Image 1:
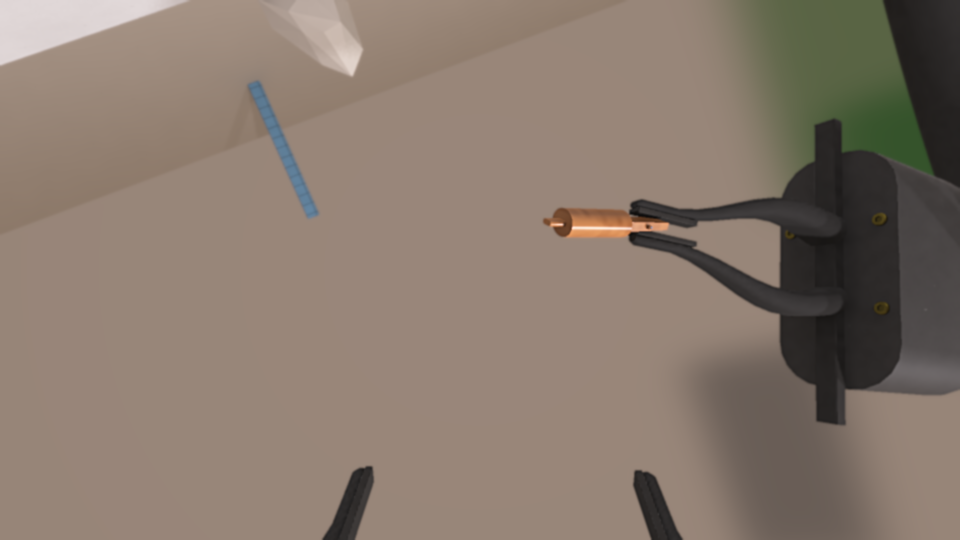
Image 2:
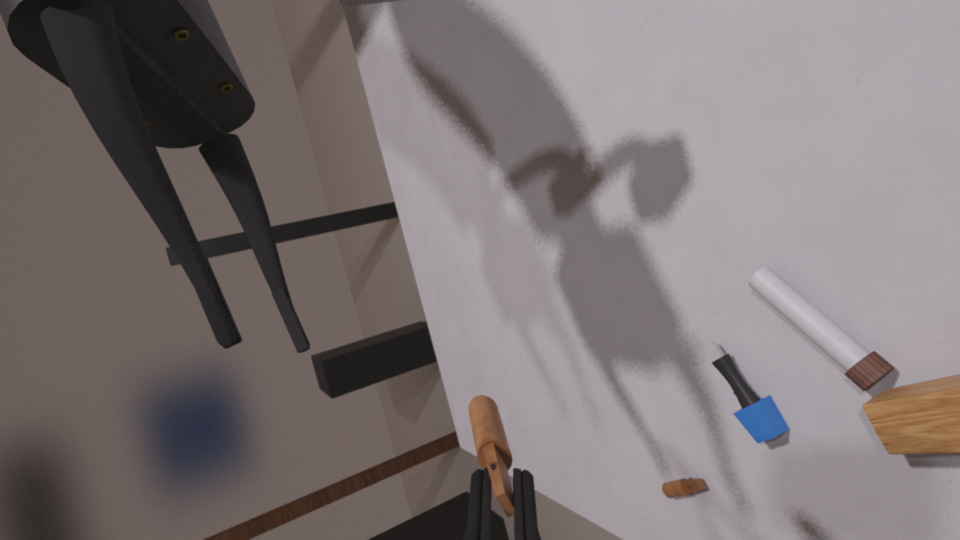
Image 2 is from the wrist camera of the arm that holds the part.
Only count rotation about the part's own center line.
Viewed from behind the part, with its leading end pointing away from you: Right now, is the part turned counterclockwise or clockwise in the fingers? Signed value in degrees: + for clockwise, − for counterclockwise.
-25
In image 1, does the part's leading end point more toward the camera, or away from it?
toward
